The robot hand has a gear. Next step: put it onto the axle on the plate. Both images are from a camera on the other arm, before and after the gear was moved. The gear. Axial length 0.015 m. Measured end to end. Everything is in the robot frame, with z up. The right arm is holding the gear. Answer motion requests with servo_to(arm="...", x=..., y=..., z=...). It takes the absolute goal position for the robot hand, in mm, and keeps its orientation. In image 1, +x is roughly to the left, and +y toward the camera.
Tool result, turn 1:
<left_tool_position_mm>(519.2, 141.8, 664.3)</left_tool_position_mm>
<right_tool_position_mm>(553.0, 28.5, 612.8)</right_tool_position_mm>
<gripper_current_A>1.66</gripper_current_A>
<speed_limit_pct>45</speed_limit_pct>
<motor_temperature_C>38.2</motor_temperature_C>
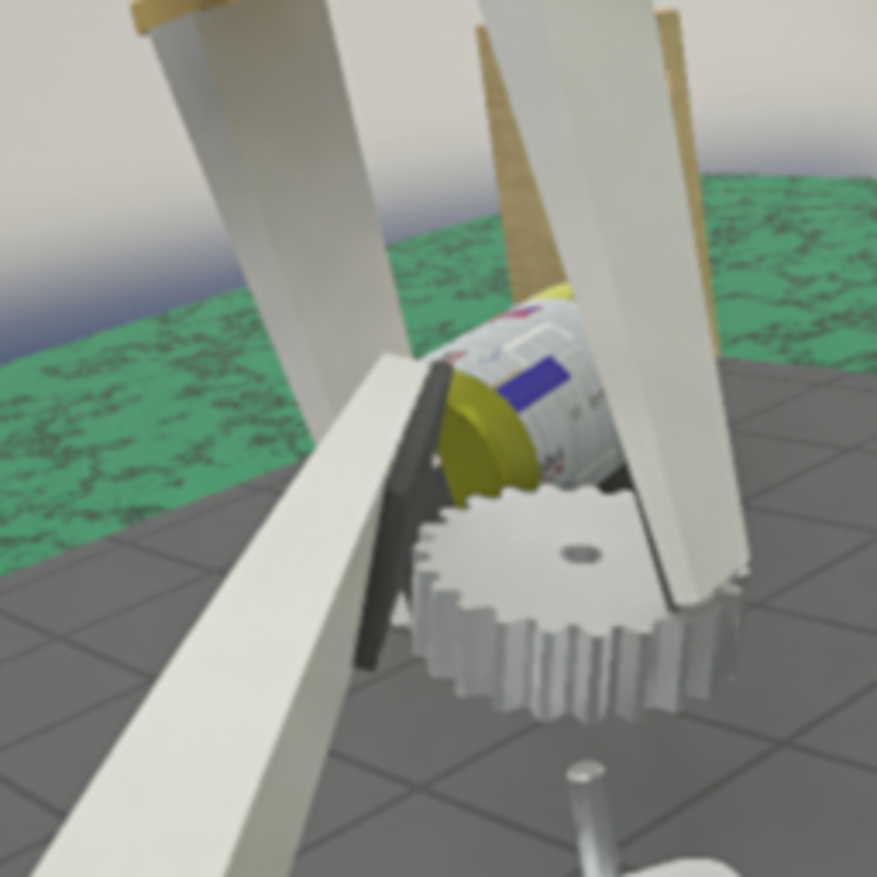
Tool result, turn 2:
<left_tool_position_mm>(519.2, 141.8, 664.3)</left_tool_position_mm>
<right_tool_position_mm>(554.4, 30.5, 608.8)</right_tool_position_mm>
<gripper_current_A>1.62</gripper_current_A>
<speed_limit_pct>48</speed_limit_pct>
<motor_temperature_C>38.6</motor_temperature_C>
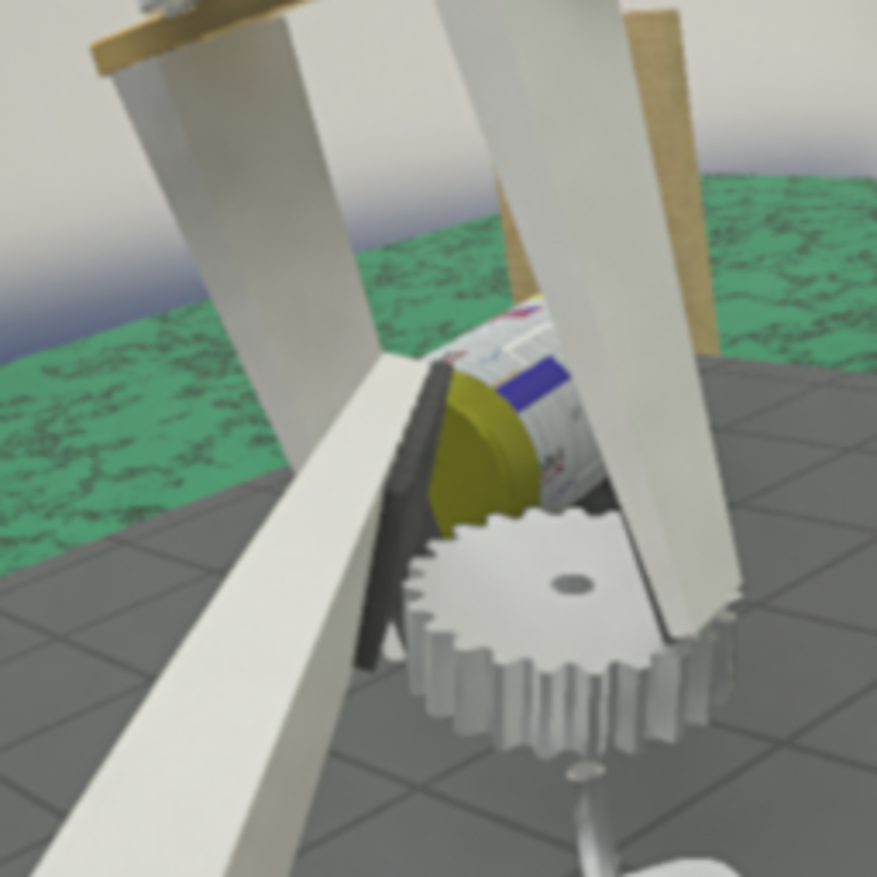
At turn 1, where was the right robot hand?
(553.0, 28.5, 612.8)
